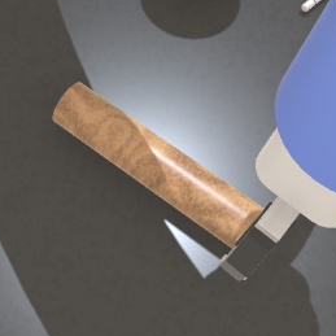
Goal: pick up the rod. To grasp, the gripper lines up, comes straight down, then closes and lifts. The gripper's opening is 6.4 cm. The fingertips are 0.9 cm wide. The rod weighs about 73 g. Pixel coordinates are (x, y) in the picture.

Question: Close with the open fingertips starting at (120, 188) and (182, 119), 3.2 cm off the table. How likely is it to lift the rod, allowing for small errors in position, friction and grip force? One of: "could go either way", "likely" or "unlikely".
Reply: unlikely
